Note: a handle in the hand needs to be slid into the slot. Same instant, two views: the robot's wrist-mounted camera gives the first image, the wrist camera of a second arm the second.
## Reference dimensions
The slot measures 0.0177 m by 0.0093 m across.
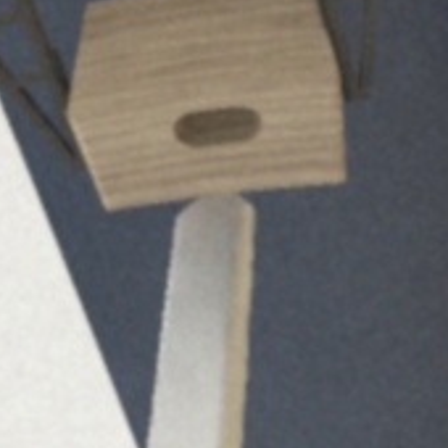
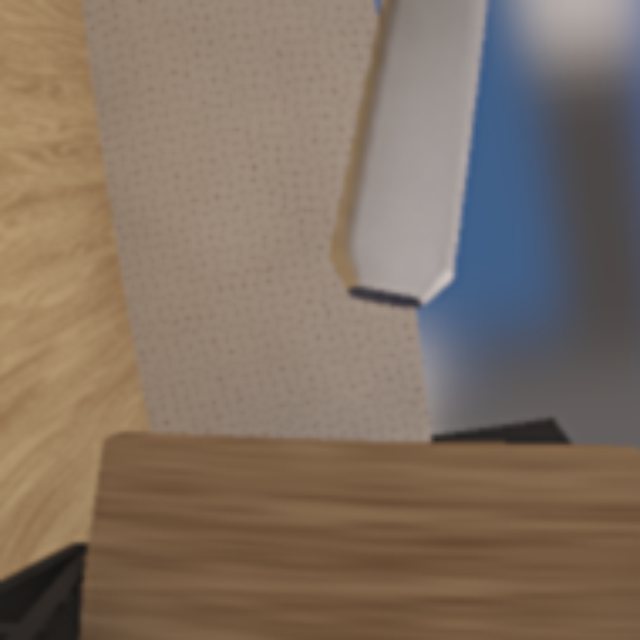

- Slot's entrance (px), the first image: (217, 127)
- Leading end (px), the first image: (216, 202)
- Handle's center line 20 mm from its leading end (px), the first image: (209, 283)
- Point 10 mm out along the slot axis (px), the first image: (219, 157)
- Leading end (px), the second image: (385, 297)
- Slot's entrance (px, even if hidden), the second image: (359, 460)
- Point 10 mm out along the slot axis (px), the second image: (365, 369)
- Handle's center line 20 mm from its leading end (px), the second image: (409, 152)
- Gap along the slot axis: 19.8 mm
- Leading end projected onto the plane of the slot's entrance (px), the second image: (374, 467)
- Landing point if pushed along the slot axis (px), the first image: (213, 138)
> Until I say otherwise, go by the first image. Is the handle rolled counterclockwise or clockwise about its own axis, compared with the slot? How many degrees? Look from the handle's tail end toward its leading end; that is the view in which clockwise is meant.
12 degrees counterclockwise
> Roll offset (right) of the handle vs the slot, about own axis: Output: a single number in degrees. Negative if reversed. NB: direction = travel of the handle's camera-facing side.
-12
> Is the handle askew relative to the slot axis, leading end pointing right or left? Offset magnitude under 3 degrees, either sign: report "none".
Right
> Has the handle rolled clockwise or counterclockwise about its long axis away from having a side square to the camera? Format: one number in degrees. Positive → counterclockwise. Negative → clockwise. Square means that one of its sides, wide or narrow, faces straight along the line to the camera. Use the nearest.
+24
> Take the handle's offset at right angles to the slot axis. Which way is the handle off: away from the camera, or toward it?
away
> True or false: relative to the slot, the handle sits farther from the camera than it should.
True
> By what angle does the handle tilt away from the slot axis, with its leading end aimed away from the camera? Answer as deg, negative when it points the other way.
-1
